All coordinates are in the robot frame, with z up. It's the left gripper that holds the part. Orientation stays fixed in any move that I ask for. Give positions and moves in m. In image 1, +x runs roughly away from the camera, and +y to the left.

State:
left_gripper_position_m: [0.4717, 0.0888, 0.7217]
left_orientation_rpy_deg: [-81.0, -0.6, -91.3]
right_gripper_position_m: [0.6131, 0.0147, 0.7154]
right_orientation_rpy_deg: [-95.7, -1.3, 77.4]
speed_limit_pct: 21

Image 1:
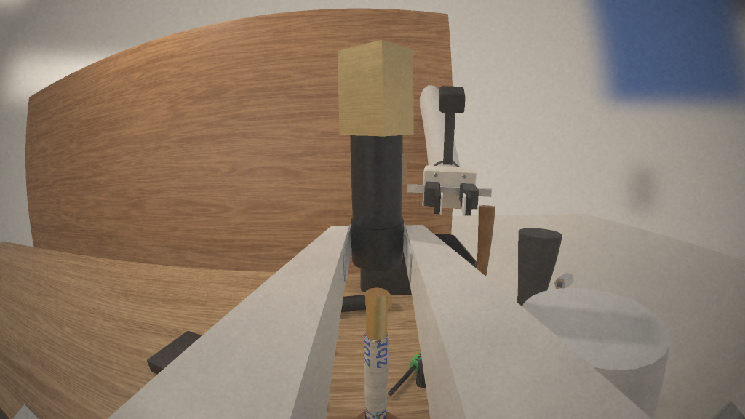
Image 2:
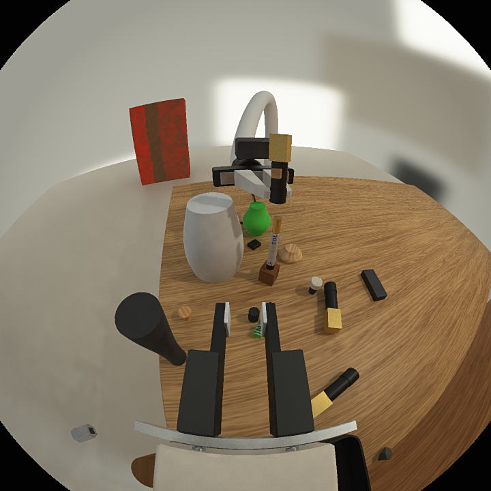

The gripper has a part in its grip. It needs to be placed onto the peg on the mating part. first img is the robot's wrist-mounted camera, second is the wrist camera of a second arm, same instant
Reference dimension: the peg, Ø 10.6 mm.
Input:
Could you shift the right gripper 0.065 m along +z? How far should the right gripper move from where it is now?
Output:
[0.0000, 0.0000, 0.0650]

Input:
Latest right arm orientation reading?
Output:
[-95.7, -1.3, 77.4]

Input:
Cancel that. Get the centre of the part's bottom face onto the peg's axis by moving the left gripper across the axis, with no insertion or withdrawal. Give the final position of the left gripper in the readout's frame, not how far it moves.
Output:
[0.4802, 0.0888, 0.7217]
